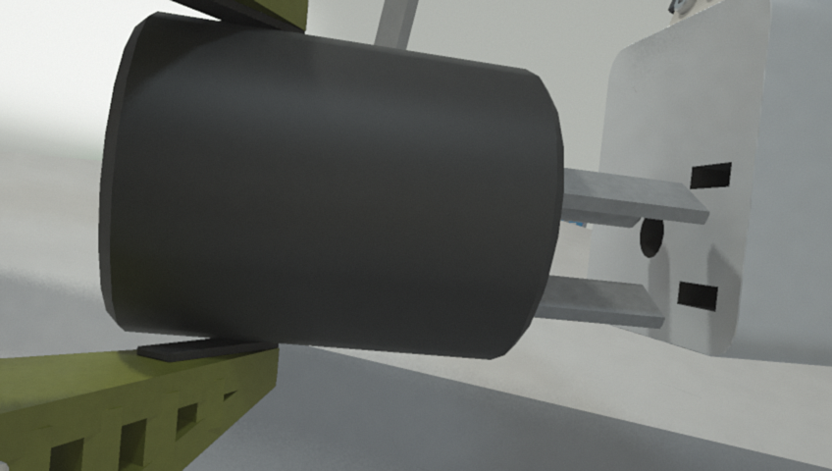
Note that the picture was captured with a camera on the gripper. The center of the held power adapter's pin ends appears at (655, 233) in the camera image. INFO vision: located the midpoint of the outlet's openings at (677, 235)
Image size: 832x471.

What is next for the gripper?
Twist the held power adapter 29° counterclockwise, as seen from its rear end. Then slide it straight in.

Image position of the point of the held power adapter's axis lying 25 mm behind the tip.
(437, 207)

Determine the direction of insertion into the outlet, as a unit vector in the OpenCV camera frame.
[0.98, 0.11, 0.19]

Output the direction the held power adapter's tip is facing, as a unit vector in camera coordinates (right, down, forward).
[0.98, 0.11, 0.19]

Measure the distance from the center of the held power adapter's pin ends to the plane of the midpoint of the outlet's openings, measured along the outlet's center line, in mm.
2.9

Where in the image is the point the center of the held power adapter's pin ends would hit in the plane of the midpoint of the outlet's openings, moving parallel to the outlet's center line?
(679, 235)
